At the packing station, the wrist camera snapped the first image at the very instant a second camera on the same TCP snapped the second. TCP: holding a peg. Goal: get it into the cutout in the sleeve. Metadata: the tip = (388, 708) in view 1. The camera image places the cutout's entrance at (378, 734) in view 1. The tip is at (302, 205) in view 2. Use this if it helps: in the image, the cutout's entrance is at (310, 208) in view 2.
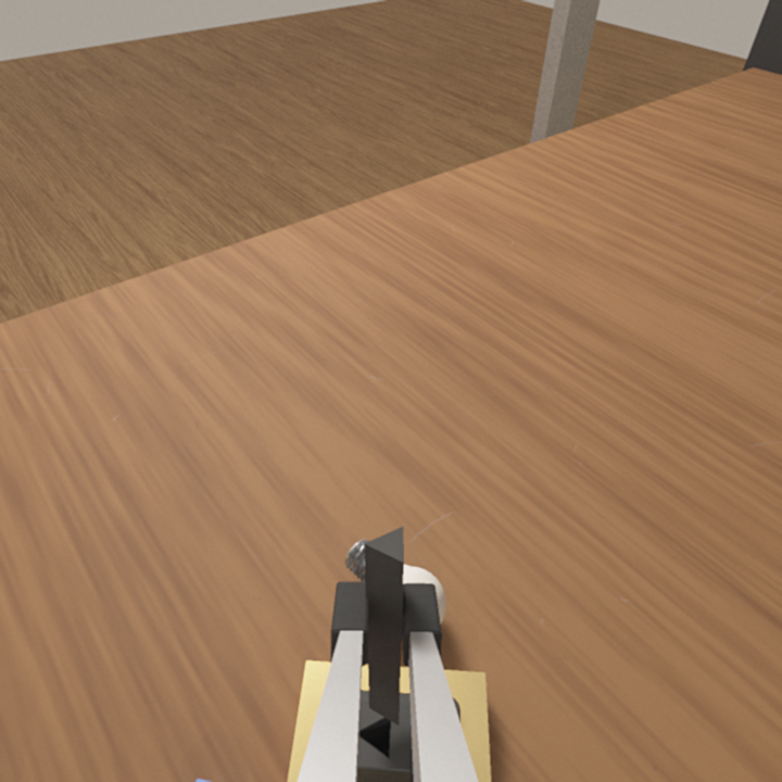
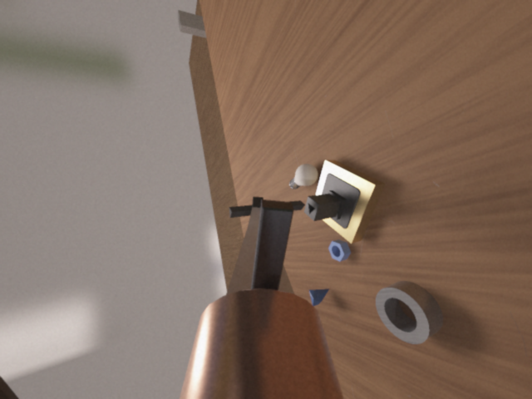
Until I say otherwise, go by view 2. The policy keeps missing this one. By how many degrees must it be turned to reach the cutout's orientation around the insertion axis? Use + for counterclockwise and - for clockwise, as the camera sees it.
-3°
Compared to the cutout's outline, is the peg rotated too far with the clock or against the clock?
against
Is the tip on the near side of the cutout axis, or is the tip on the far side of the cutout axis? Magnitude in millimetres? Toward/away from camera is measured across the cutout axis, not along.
2.2 mm to the far side
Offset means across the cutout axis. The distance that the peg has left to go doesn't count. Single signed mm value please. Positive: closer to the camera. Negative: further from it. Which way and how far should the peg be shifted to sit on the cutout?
2.2
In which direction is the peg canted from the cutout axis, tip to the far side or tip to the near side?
near side
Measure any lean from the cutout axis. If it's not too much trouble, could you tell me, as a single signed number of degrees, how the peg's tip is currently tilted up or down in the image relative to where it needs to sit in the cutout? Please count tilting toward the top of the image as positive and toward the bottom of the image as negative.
-2°
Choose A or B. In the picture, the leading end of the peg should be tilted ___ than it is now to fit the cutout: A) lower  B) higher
B
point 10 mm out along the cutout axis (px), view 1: (378, 721)
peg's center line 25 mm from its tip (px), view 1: (389, 657)
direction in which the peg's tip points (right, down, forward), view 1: [-0.01, 0.79, 0.61]
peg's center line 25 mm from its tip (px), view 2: (277, 207)
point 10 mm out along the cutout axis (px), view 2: (302, 210)
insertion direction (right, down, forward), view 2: [0.88, -0.11, 0.46]
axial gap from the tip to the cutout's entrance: 7.1 mm
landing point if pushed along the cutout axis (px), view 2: (308, 204)
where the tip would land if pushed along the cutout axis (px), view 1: (388, 718)
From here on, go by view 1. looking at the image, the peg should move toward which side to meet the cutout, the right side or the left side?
the left side
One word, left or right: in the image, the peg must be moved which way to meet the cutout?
left
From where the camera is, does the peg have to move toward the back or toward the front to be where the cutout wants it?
front
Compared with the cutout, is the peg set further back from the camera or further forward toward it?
Further back
